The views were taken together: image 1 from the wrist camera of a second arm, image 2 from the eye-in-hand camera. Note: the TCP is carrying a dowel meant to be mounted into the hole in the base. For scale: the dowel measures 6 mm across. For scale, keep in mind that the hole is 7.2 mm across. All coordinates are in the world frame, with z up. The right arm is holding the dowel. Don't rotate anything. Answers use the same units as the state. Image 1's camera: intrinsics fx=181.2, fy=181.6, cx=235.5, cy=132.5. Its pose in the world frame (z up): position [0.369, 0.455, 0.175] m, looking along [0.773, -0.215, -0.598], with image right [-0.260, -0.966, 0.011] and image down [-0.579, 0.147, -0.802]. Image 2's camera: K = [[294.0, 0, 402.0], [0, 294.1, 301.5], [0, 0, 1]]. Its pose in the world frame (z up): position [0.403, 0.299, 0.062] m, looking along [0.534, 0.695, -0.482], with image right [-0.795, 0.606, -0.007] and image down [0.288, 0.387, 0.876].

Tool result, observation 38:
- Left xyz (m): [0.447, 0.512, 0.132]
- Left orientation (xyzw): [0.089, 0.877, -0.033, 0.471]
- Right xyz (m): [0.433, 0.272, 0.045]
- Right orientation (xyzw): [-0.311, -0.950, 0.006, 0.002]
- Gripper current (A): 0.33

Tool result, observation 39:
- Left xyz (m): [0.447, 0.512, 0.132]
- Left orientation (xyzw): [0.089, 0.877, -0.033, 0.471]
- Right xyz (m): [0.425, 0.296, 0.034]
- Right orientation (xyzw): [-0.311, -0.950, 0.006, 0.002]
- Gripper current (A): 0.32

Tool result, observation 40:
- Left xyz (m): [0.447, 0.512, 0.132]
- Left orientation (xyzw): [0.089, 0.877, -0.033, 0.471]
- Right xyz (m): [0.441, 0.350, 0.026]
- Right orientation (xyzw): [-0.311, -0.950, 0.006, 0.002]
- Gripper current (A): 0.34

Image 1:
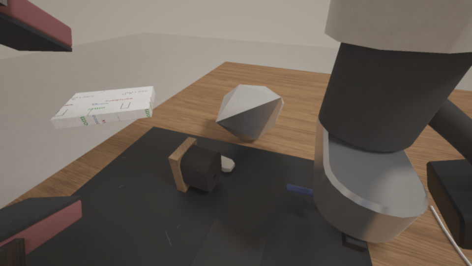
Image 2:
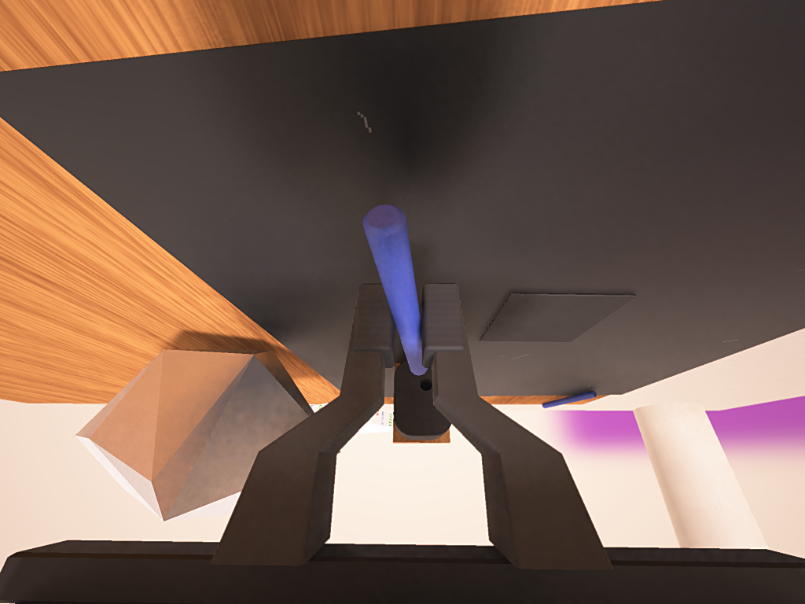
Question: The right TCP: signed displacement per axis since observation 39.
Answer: [0.016, 0.054, -0.008]
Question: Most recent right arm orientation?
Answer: [-0.311, -0.950, 0.006, 0.002]
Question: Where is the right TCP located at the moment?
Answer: [0.441, 0.350, 0.026]
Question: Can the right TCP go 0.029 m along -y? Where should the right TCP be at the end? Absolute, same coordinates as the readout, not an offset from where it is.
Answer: [0.441, 0.321, 0.026]
